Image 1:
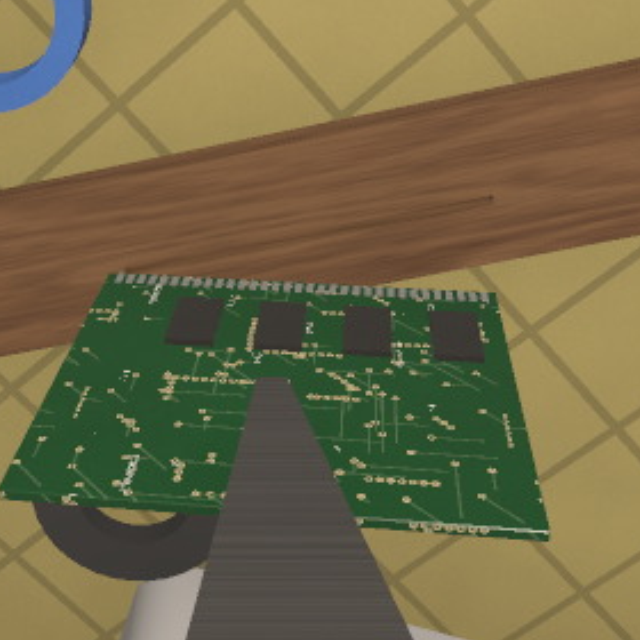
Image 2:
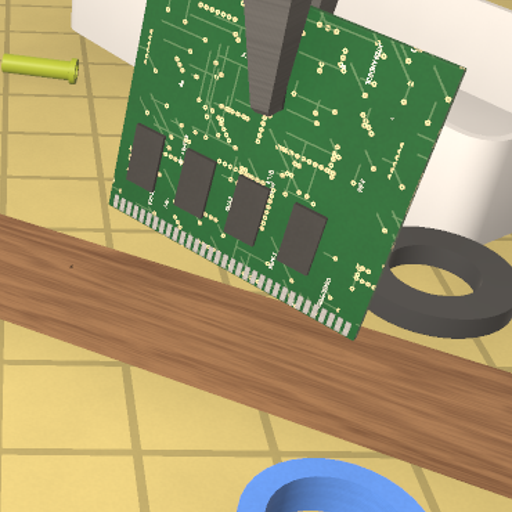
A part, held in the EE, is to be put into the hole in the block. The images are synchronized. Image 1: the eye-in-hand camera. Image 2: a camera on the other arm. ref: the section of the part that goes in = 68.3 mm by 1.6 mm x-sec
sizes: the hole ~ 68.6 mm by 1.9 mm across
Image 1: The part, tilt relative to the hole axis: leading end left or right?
right

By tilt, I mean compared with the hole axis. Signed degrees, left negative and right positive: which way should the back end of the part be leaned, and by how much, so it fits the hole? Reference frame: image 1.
+5°

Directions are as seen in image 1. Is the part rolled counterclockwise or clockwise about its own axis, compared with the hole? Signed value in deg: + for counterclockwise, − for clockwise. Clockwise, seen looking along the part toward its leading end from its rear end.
-13

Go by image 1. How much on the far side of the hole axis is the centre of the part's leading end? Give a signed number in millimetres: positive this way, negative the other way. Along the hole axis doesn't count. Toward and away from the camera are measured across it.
5

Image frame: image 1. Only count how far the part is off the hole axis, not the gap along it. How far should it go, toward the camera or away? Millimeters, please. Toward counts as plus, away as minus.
+5 mm

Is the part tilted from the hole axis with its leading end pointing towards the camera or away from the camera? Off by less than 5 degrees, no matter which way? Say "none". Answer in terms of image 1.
none
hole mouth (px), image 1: (305, 236)
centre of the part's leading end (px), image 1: (298, 286)
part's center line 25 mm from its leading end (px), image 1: (288, 356)
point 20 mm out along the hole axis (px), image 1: (310, 283)
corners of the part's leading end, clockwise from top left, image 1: (116, 272), (487, 291), (486, 300), (117, 280)
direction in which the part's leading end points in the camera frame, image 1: [0.12, -0.35, 0.93]
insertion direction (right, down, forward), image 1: [0.03, -0.34, 0.94]
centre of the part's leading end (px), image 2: (224, 267)
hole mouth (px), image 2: (200, 307)
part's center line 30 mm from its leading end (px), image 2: (256, 155)
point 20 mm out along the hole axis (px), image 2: (212, 235)
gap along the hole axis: 9 mm
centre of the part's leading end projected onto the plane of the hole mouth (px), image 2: (219, 300)
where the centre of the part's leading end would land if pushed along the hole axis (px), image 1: (297, 264)
